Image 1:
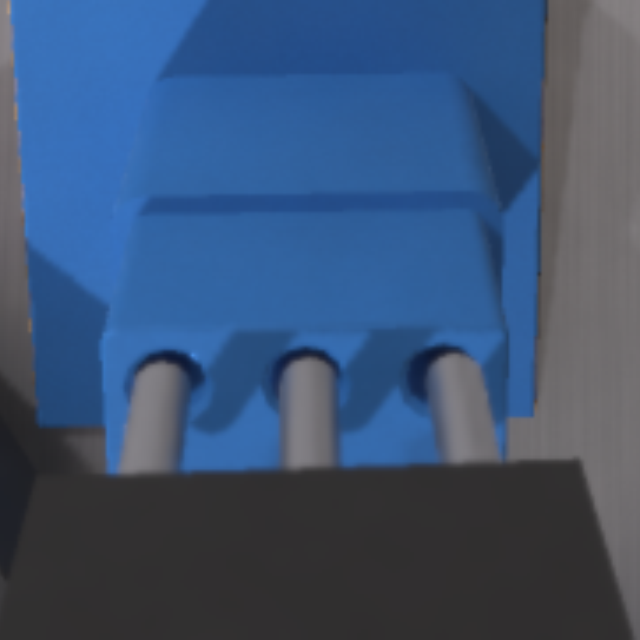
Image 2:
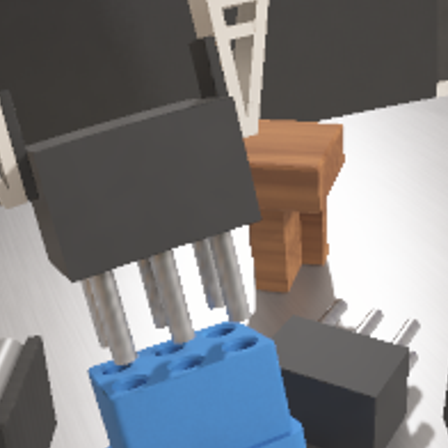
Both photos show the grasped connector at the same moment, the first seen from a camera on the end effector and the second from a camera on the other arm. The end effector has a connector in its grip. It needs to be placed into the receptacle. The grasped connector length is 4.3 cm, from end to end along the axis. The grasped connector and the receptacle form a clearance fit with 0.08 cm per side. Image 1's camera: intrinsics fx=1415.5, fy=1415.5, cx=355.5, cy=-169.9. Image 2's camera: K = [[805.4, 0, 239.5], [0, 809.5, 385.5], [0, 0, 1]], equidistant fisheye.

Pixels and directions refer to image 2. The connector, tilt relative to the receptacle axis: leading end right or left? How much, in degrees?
right, 1 degree

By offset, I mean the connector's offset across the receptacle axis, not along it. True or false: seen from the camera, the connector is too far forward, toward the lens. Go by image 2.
True

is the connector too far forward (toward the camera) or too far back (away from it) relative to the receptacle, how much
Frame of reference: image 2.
too far forward, 4.5 mm
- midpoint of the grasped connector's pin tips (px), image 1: (310, 448)
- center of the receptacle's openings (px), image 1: (307, 444)
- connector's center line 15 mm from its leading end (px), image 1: (312, 580)
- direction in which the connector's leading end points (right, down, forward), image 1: [-0.04, -0.22, 0.98]
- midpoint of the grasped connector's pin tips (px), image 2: (174, 331)
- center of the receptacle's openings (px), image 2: (177, 355)
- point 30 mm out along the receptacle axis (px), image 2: (141, 215)
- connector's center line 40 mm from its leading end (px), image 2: (122, 135)
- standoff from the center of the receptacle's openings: 6.7 mm
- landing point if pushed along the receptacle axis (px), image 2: (182, 361)
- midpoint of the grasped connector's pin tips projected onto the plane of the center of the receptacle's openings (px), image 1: (310, 398)
